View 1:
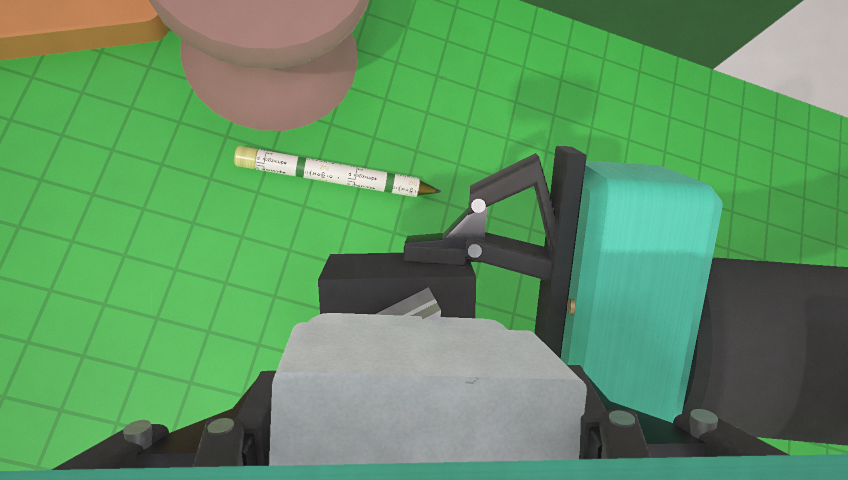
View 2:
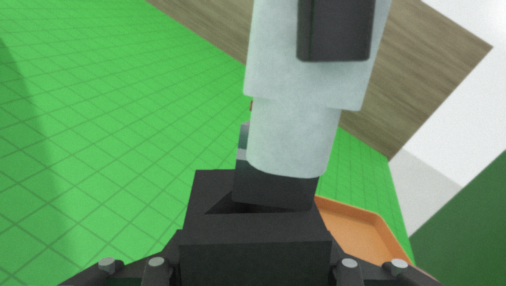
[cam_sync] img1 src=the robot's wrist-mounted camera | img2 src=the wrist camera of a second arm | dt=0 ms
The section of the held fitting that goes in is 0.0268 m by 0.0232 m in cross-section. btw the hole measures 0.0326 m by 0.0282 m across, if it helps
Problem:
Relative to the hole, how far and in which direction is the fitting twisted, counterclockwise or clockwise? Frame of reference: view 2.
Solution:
It's twisted 5° clockwise.
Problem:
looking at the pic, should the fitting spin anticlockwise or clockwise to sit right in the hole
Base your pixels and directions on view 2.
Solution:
anticlockwise
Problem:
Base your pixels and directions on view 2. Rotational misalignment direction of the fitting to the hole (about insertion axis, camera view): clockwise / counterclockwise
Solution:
clockwise
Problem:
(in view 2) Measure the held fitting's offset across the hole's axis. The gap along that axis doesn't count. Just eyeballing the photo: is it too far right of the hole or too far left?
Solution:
It's too far right.
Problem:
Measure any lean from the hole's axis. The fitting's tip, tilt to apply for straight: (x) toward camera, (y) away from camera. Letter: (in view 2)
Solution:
x
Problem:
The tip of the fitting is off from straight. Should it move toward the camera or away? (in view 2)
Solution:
toward
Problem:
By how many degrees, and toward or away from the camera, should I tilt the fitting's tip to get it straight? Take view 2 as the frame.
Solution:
4 degrees, toward the camera.
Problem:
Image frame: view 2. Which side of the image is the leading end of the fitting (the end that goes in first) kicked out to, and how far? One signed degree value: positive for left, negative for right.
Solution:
7°
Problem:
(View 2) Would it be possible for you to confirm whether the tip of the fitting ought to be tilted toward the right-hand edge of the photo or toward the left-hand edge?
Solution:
It ought to be tilted toward the right-hand edge.
